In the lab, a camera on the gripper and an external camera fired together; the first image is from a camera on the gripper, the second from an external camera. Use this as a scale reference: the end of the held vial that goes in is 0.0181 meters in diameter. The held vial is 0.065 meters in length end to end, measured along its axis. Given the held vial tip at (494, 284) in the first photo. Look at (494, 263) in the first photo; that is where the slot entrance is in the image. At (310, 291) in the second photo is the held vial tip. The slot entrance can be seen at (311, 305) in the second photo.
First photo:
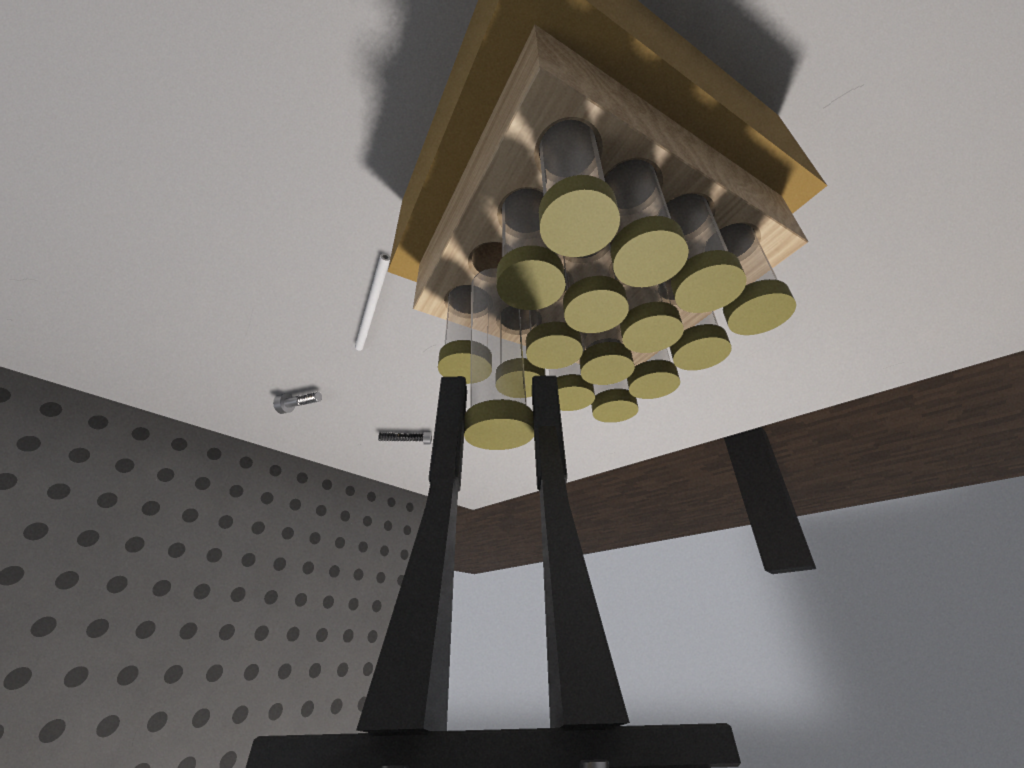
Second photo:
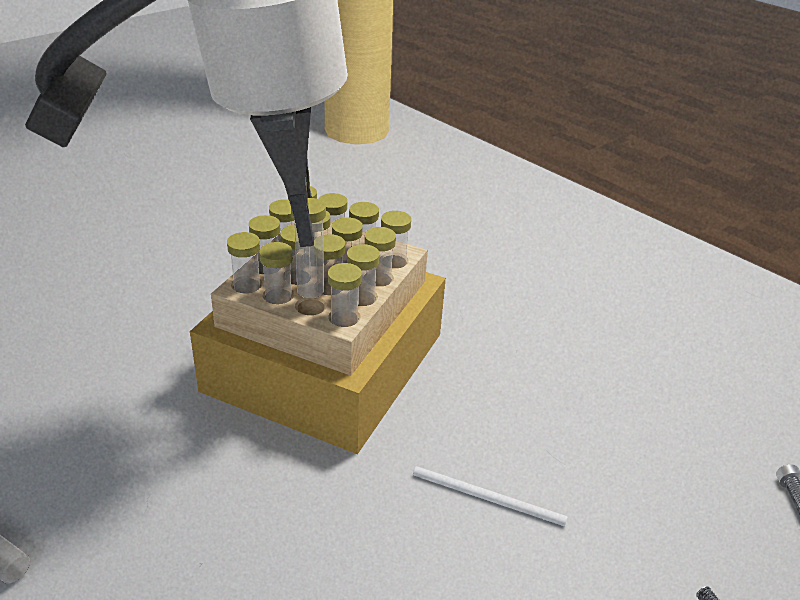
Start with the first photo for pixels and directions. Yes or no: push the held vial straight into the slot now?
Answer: Yes. It's lined up and straight, so guide it straight in.
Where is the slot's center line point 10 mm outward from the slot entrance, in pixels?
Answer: (494, 280)
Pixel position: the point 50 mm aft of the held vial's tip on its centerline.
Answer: (498, 393)
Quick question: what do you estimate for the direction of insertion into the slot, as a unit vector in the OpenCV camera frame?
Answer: [-0.02, -0.84, 0.55]
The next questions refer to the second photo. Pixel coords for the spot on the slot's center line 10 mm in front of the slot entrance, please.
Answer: (310, 293)
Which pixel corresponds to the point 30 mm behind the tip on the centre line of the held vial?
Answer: (309, 253)
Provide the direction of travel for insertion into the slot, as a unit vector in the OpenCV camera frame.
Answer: [-0.05, 0.80, 0.60]
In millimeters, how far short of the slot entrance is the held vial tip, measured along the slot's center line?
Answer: 11.9 mm
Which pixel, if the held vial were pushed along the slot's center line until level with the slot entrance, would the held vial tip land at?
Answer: (311, 305)
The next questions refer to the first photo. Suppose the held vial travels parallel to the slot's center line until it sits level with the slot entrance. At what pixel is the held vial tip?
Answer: (494, 263)
